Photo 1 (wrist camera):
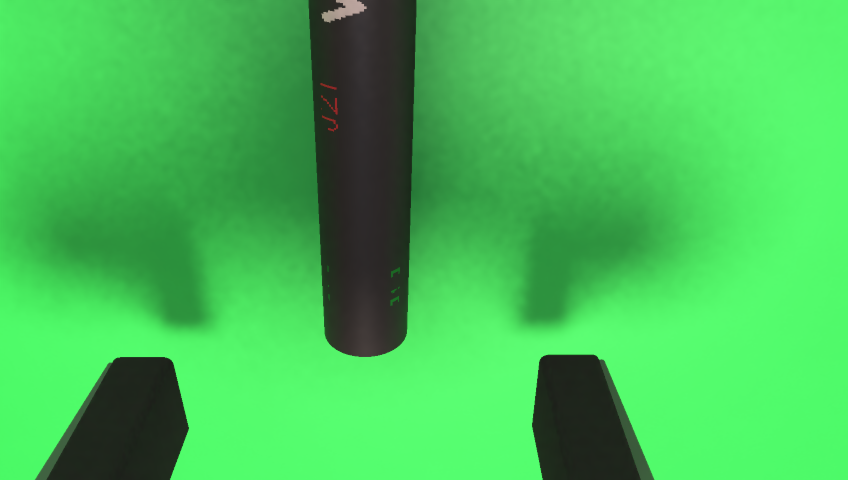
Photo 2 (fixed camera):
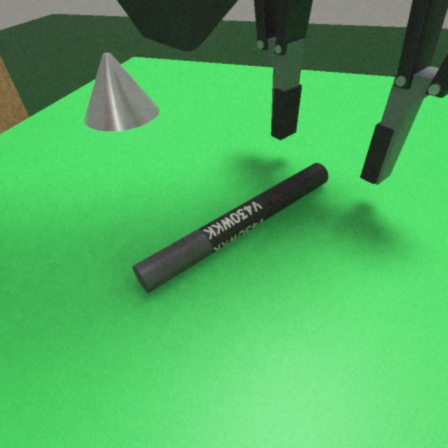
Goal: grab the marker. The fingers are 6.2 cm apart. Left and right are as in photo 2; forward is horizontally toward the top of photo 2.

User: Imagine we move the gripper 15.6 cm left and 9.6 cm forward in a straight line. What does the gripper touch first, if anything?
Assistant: The steel cone
